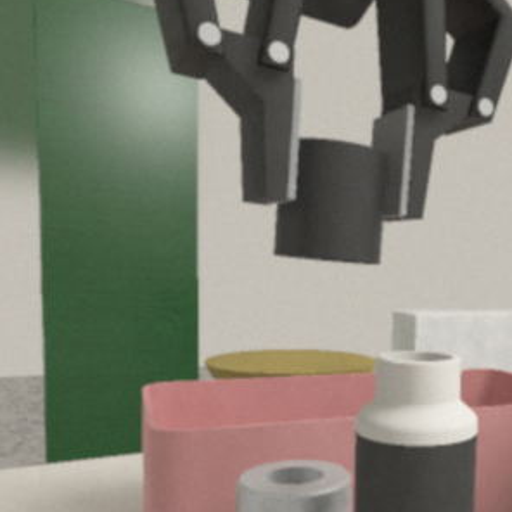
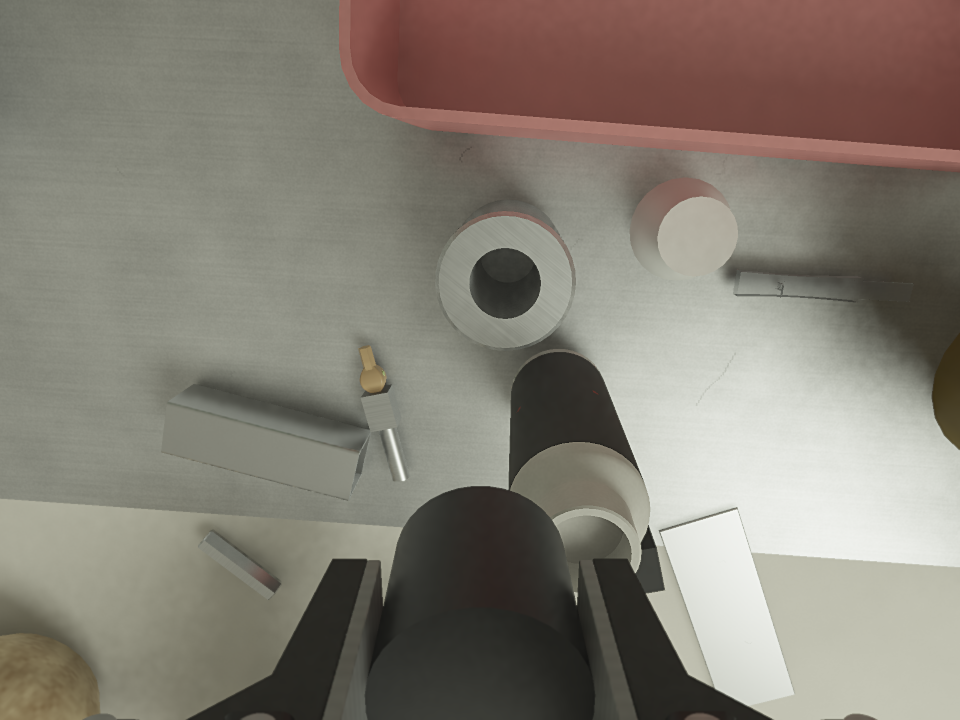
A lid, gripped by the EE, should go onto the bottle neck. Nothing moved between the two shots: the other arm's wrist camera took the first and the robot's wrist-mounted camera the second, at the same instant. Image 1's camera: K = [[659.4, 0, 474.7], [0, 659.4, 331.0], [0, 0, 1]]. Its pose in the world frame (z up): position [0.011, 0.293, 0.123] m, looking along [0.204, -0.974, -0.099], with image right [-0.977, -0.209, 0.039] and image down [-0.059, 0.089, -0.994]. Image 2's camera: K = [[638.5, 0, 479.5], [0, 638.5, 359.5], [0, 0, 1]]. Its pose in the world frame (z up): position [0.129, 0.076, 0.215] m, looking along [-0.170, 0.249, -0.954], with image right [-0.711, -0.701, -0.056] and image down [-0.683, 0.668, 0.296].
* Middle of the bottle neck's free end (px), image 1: [419, 356]
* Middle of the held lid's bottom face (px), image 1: [327, 260]
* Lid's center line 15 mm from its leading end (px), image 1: [331, 204]
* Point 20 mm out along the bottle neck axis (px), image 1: [421, 283]
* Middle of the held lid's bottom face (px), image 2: [480, 560]
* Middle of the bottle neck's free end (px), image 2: [586, 555]
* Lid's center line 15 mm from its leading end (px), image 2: [480, 622]
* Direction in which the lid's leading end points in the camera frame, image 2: [0.00, -0.29, 0.96]
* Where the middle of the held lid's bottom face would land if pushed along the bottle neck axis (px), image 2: [486, 487]
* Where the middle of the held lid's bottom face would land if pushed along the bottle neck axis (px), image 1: [326, 351]
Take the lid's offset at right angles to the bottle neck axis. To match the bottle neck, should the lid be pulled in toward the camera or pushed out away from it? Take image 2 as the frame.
Pushed out
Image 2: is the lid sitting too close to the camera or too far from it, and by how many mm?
too close to the camera, 16.7 mm
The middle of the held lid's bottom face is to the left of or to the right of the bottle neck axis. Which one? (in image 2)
Left
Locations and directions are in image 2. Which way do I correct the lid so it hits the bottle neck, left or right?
right
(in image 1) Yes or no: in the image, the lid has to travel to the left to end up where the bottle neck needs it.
No
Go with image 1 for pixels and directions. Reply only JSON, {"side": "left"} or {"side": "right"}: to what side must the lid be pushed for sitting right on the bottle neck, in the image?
{"side": "right"}
